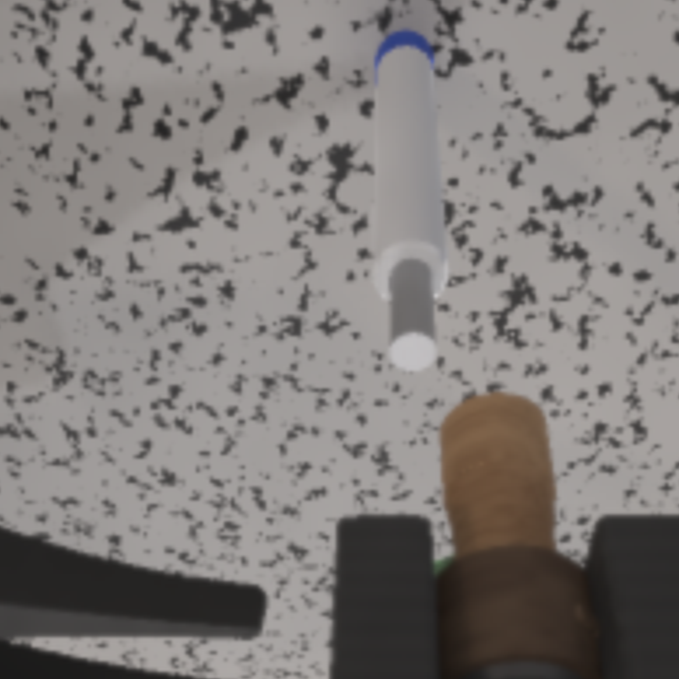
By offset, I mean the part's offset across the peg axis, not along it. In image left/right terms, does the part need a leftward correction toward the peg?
Yes

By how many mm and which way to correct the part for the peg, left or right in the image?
8.8 mm left

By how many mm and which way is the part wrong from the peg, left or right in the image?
8.8 mm right

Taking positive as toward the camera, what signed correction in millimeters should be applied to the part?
-4.7 mm

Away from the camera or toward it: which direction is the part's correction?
Away from the camera.

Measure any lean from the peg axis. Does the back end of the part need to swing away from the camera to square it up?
No
